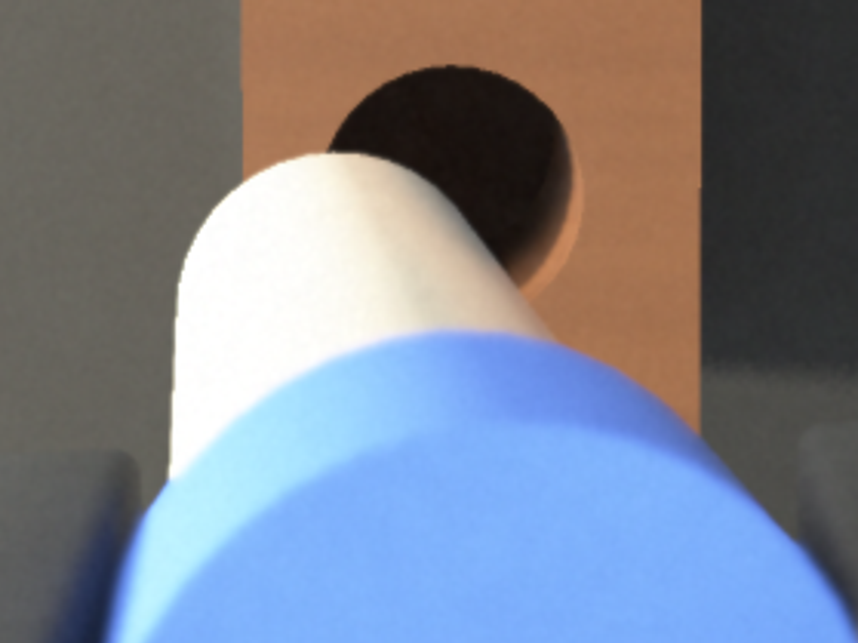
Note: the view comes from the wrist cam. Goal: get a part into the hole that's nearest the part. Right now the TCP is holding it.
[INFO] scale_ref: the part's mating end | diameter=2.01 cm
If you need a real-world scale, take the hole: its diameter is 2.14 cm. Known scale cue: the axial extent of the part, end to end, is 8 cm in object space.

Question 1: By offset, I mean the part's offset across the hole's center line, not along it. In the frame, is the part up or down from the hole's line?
It's down from the line in the frame.
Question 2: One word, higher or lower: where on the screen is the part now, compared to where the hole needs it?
lower
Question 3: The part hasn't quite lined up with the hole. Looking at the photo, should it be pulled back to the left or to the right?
It should be pulled back to the right.
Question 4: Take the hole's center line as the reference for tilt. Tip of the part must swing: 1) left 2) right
2
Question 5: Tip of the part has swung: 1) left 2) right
1
